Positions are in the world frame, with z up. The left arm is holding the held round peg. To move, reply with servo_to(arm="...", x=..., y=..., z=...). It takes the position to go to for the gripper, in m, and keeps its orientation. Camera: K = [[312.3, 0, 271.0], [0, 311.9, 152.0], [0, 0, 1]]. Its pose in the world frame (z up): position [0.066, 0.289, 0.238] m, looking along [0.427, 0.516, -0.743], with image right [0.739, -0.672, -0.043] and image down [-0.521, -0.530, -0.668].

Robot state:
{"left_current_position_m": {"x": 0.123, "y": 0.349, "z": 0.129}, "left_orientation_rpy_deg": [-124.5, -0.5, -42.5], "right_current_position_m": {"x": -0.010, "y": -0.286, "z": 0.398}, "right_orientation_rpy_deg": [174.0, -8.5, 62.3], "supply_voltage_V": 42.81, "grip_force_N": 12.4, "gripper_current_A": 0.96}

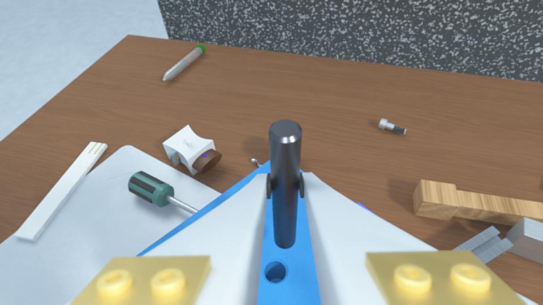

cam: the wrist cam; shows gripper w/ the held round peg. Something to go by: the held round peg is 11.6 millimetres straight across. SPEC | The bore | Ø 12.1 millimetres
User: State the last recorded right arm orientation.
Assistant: [174.0, -8.5, 62.3]
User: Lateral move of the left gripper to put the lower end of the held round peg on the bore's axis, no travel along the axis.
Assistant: servo_to(arm="left", x=0.112, y=0.345, z=0.129)
